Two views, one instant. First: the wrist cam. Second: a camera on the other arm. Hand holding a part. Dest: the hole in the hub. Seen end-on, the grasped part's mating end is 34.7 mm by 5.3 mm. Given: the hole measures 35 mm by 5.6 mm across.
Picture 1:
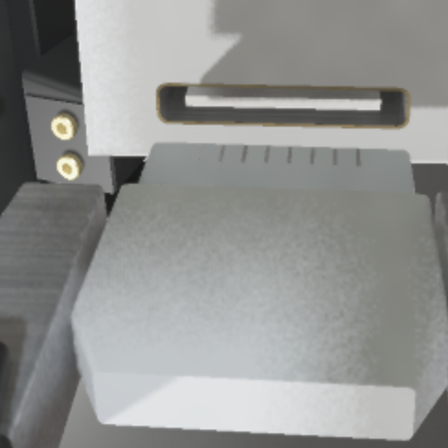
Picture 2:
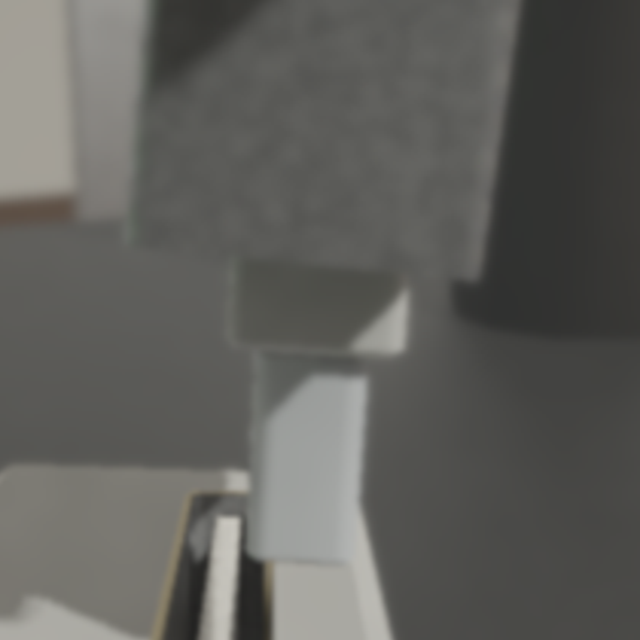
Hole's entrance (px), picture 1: (282, 106)
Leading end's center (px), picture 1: (279, 161)
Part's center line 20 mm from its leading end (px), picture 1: (267, 273)
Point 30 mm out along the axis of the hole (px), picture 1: (269, 256)
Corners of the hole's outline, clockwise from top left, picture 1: (158, 85), (407, 91), (405, 126), (160, 120)
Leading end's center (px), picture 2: (292, 465)
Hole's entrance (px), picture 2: (220, 570)
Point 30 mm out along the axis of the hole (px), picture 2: (228, 86)
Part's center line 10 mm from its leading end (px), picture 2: (302, 305)
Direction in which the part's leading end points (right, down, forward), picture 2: [-0.04, 0.99, 0.14]
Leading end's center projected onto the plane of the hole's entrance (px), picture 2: (290, 573)
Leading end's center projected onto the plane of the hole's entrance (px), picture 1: (282, 132)
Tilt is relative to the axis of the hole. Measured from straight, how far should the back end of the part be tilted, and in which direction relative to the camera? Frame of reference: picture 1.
2°, toward the camera
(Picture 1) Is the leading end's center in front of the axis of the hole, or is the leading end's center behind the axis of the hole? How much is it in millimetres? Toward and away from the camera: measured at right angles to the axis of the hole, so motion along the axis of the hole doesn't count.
Behind, 4 mm
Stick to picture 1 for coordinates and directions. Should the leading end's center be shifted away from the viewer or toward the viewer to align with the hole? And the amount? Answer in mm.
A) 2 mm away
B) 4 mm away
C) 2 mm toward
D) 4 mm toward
D
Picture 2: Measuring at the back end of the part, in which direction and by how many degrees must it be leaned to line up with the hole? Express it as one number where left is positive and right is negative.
+2°
